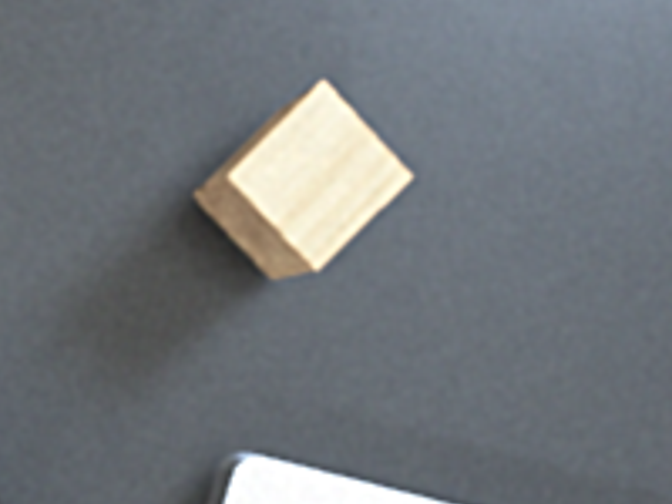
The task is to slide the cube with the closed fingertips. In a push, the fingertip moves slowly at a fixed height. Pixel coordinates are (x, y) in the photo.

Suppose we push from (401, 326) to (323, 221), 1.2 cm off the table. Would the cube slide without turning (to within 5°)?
Yes

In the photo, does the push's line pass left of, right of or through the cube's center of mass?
Through it

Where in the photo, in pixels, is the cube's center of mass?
(296, 186)
